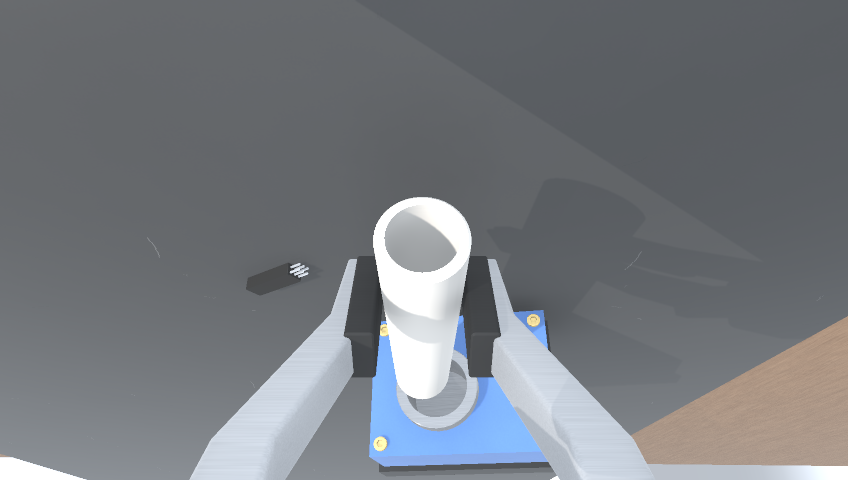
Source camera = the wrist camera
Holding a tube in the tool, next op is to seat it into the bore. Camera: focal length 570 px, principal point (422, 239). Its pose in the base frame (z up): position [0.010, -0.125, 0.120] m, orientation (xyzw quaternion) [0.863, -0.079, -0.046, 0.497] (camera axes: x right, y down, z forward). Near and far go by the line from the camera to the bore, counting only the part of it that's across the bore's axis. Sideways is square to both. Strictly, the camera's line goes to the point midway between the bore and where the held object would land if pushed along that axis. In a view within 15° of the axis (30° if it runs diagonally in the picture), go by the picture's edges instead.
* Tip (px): (422, 372)
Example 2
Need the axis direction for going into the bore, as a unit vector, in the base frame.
[0.00, -1.00, 0.00]
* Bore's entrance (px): (436, 385)
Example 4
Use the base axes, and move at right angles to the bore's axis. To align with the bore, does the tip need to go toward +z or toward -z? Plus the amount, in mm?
+z, 4.4 mm
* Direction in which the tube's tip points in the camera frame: [0.00, 0.45, 0.89]
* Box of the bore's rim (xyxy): [406, 355, 466, 417]
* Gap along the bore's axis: 8.1 mm
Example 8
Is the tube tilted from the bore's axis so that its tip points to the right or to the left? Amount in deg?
Left, 7.4 deg
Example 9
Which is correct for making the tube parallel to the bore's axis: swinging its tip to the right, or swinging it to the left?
Right
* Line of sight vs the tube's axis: 13.8 deg
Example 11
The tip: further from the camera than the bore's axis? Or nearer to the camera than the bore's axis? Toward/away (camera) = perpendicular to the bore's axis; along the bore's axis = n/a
Further
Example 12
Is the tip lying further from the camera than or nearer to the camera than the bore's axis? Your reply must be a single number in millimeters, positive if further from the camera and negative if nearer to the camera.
6.4
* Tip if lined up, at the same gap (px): (433, 380)
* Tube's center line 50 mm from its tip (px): (422, 341)
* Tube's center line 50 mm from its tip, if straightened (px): (399, 334)
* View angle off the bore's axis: 18.1 deg
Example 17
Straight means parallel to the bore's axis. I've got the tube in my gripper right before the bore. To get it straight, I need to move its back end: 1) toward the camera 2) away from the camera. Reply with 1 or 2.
2
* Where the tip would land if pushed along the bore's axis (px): (425, 377)
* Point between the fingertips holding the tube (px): (422, 275)
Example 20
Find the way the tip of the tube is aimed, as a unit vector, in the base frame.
[-0.18, -0.98, -0.06]
